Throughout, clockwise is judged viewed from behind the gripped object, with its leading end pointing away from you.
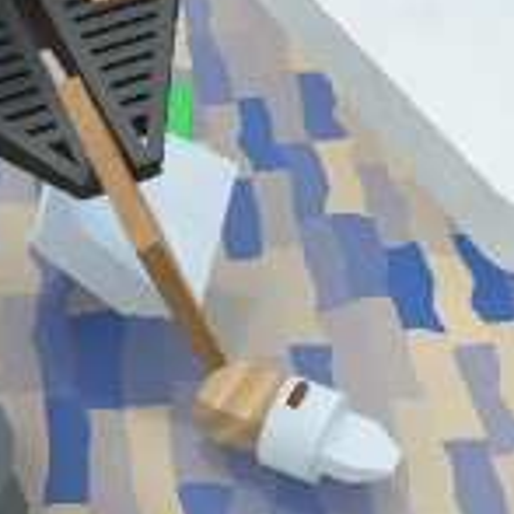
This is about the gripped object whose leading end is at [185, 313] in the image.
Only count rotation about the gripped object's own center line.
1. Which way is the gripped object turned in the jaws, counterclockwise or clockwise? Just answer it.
Clockwise

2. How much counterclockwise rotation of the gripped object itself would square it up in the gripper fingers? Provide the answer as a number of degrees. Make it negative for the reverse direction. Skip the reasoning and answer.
18
